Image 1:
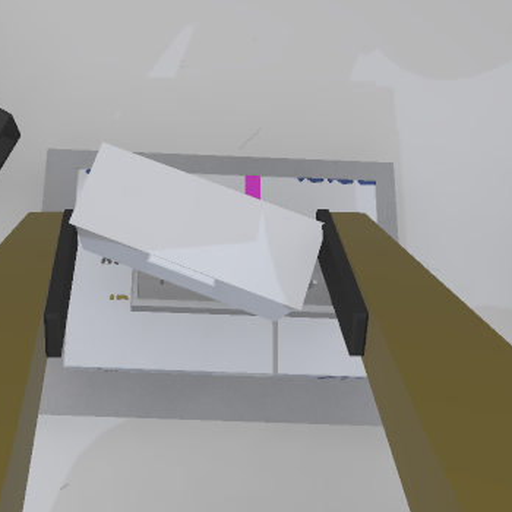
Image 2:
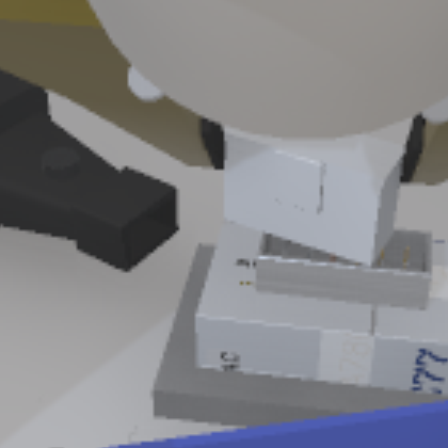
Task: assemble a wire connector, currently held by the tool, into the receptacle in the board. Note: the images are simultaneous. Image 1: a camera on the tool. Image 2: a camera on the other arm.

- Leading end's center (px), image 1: (190, 250)
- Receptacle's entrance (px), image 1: (239, 262)
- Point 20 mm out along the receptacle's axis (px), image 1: (252, 244)
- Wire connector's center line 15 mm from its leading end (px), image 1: (195, 235)
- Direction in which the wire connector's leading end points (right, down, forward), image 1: [-0.03, 0.36, 0.93]
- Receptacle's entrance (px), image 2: (346, 243)
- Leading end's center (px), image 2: (308, 227)
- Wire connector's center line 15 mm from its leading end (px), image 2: (311, 176)
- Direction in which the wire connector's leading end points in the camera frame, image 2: [-0.05, 0.75, 0.66]
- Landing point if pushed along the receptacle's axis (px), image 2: (307, 235)
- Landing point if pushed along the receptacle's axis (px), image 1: (190, 252)

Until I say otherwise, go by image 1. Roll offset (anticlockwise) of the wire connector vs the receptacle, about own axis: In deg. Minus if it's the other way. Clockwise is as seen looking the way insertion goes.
-18.4

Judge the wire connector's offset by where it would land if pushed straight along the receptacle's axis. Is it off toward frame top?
Yes

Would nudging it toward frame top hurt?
Yes

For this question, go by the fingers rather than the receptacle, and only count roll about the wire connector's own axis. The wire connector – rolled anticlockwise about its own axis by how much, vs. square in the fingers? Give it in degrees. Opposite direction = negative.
-20.6

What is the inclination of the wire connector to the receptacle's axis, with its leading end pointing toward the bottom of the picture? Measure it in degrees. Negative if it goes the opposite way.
0.0

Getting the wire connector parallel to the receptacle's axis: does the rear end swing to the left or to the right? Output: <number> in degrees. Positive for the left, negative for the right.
0.0
